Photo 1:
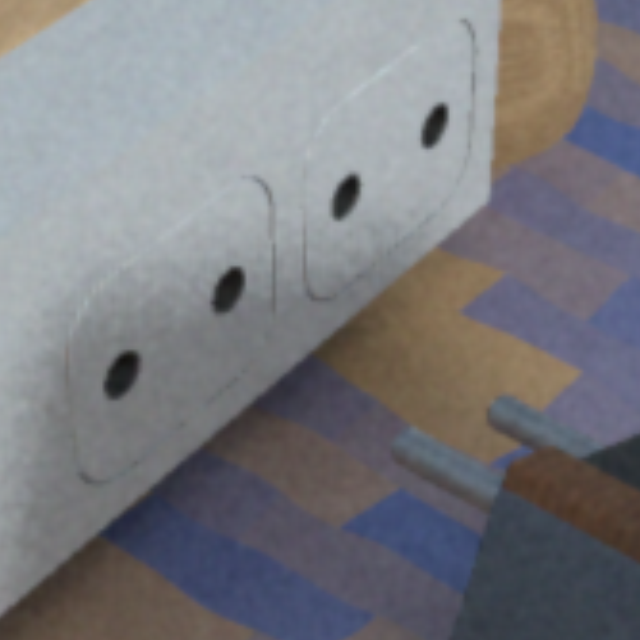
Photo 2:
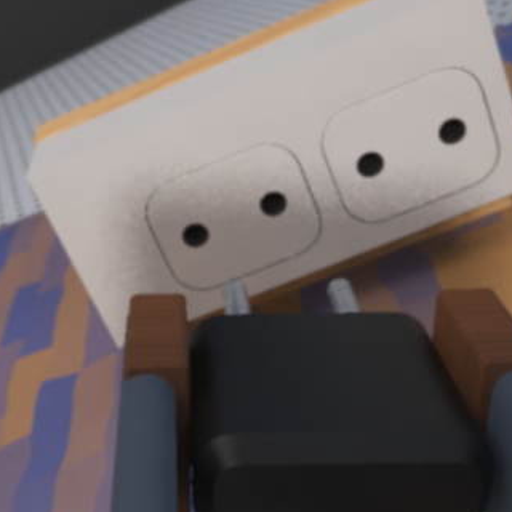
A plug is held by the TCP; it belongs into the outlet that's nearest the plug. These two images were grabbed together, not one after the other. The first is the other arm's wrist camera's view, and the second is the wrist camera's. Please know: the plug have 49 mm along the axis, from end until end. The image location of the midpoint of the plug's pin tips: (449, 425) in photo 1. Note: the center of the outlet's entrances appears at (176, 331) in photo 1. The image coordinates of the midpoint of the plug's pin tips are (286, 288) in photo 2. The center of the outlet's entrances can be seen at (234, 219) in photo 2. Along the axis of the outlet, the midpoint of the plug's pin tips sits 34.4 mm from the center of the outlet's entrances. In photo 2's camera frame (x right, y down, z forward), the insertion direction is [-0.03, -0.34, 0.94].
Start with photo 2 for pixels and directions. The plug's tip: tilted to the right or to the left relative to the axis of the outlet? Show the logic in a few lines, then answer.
Tip at (286, 288)
30 mm back along its center line: (317, 399)
If it were straight, that would be at (326, 396)
The difference has a component of 9.6 px to the left
At about 6.9 px/mm, that's 9.6 / 6.9 = 1.4 mm
Its rear end leans asin(1.4 / 30) = 3° that way, so its tip points to the right
=> Right
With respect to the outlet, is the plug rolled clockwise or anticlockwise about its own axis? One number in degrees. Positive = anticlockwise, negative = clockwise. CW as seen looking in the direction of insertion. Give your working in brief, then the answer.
Across its tip, its midline runs from (223, 289) to (350, 287)
Matched to the outlet, that would run from (227, 310) to (347, 266)
So it's rolled about 22° clockwise
=> -22
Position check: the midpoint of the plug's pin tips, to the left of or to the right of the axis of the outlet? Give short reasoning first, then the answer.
Tip at (286, 288), outlet at (234, 219)
Gap along the axis ≈ 34.4 mm
Pushed straight in, it lands at (257, 208)
Its miss has a component of 25.0 px to the right
Scale that way ≈ 4.45 px/mm
Offset = 25.0 / 4.45 = 5.6 mm
=> Right
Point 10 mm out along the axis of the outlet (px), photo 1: (245, 366)
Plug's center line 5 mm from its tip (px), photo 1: (485, 445)
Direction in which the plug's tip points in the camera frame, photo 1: [-0.80, -0.47, 0.38]
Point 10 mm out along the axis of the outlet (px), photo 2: (240, 240)
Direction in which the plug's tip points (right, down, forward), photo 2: [0.01, -0.35, 0.94]
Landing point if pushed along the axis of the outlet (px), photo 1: (207, 304)
